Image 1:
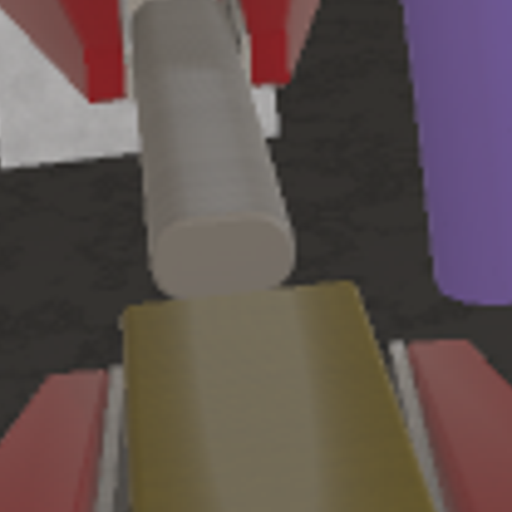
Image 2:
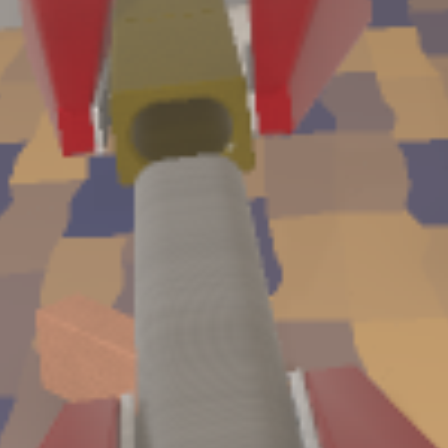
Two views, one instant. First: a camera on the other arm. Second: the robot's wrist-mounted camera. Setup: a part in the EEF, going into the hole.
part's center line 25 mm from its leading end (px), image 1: (207, 172)
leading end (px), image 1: (223, 259)
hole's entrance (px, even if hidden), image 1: (244, 371)
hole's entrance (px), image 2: (182, 132)

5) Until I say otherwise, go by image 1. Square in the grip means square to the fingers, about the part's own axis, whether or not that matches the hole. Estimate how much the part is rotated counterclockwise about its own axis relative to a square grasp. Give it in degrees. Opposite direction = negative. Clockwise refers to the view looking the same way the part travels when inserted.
0
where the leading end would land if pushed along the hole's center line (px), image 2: (182, 132)

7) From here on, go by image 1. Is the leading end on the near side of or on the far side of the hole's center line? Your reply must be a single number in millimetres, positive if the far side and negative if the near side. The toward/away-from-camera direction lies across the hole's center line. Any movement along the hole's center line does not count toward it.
0.0

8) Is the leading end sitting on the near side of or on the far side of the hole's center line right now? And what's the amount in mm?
0.0 mm
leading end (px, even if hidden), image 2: (189, 187)
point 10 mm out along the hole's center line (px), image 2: (185, 153)
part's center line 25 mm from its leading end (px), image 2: (197, 258)
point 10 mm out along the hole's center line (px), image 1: (235, 321)
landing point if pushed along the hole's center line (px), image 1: (244, 371)
